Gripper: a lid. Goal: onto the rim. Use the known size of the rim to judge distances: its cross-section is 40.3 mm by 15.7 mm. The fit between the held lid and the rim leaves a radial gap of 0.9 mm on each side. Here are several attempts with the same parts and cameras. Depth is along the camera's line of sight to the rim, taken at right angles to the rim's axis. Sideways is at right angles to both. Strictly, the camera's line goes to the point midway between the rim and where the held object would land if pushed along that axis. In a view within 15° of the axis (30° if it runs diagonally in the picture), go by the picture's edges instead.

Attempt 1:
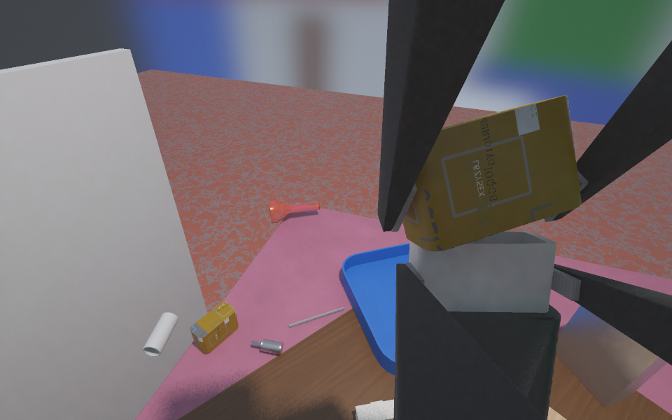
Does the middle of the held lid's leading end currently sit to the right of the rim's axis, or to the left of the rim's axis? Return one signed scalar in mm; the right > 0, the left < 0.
2
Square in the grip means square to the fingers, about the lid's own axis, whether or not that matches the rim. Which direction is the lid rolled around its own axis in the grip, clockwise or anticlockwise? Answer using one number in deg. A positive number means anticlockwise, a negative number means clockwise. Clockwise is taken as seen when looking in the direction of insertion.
-4.5
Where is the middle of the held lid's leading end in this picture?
(488, 221)
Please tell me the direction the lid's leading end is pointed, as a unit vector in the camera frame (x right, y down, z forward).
[0.26, 0.95, 0.18]

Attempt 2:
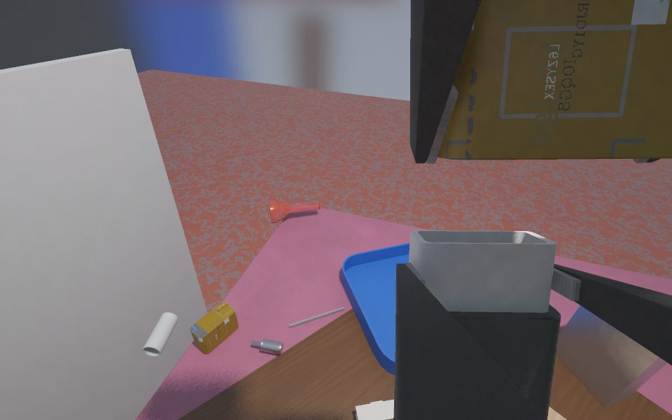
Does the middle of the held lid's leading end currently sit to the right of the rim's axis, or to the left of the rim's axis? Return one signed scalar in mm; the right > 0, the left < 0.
13
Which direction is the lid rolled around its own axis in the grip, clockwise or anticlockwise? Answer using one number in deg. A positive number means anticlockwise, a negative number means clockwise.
-4.4
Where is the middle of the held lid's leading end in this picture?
(544, 156)
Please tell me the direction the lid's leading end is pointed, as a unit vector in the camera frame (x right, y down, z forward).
[0.01, 0.98, 0.20]

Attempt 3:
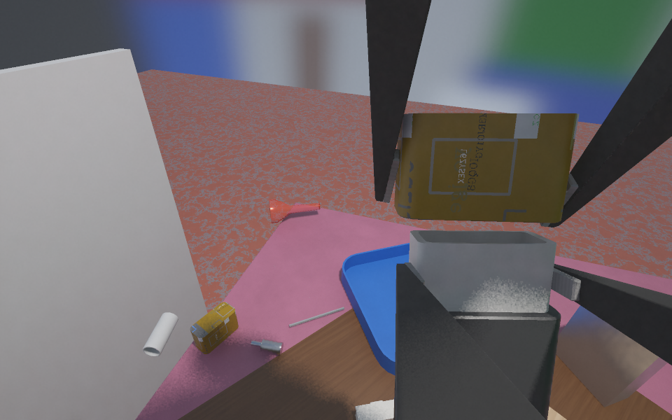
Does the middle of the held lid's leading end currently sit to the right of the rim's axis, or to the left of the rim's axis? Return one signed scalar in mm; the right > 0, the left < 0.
-3
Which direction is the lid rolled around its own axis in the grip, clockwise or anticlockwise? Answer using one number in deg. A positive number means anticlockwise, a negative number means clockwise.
0.7
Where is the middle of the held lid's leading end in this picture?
(470, 212)
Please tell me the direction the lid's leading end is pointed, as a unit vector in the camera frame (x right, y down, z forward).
[-0.01, 0.97, 0.23]

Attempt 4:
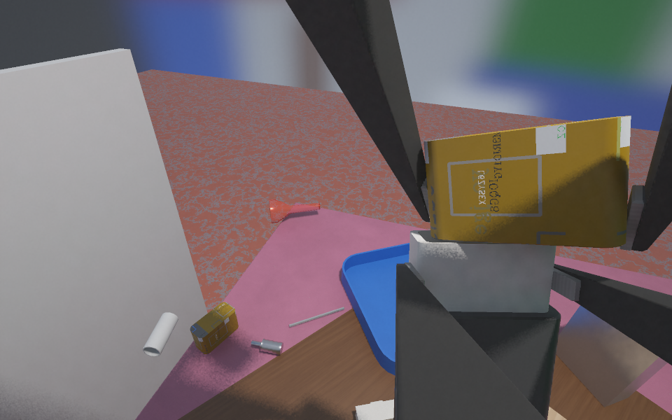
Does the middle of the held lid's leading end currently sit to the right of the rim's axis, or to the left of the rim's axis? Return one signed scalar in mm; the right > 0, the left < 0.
10
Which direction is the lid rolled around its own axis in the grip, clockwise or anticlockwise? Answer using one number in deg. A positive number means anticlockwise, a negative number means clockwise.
4.9
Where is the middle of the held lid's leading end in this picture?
(516, 232)
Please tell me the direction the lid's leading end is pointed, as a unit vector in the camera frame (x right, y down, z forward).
[0.13, 0.97, 0.19]

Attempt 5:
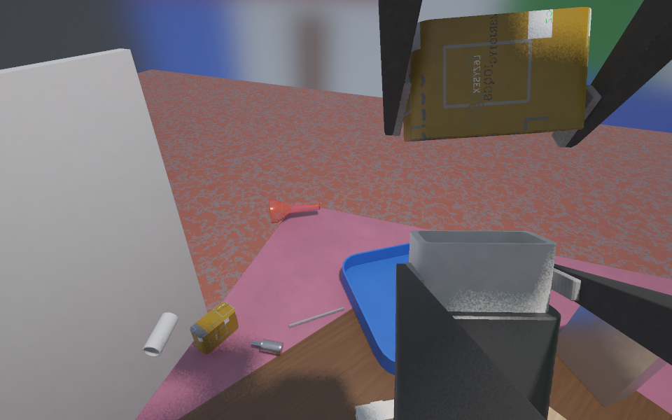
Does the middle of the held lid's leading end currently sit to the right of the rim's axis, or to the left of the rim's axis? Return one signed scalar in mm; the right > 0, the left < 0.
0
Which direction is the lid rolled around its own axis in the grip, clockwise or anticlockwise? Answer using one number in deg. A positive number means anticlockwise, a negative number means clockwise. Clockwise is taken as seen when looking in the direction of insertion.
-0.1
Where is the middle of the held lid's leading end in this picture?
(485, 135)
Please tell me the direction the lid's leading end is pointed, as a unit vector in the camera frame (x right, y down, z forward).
[0.06, 0.98, 0.17]

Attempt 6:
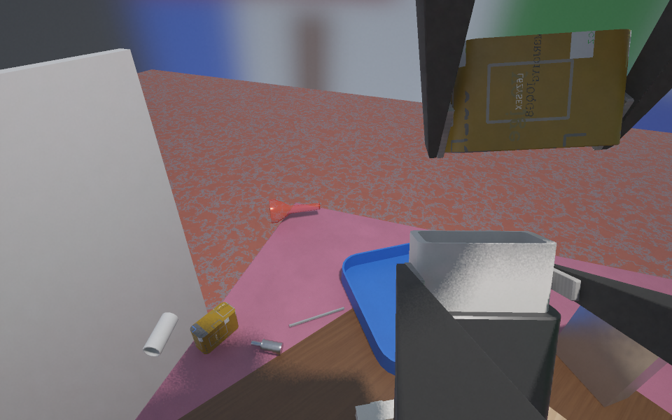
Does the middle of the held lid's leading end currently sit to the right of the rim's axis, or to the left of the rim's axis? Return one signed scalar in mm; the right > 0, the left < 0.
10
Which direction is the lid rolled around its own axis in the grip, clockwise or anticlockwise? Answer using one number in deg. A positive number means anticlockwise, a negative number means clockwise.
0.0
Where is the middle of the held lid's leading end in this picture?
(521, 149)
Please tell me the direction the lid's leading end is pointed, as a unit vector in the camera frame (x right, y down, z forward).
[0.05, 0.98, 0.18]

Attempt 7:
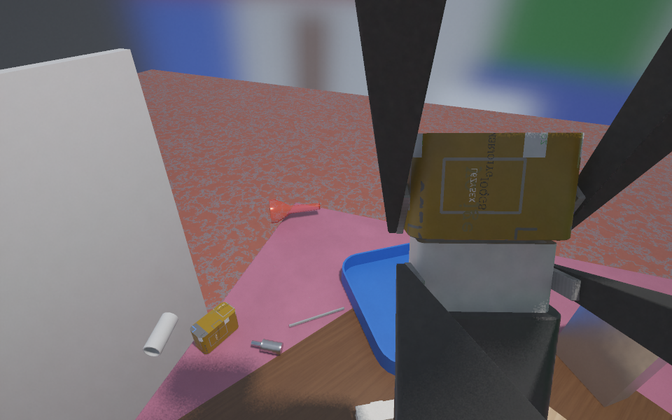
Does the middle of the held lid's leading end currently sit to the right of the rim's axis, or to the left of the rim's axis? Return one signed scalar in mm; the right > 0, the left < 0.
0
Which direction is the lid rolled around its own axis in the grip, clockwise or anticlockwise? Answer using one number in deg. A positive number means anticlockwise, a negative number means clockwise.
0.0
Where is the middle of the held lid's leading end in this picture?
(478, 231)
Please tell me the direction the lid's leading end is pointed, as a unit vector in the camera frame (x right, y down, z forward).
[0.00, 0.98, 0.18]

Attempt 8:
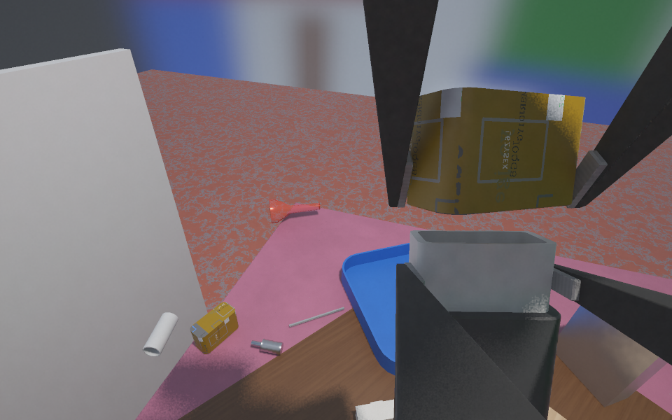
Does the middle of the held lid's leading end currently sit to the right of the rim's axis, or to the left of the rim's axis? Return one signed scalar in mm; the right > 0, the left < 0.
2
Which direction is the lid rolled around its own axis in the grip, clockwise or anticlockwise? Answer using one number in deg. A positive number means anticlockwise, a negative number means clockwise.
22.9
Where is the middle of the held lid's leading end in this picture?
(488, 203)
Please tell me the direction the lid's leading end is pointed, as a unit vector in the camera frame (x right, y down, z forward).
[0.00, 0.98, 0.18]
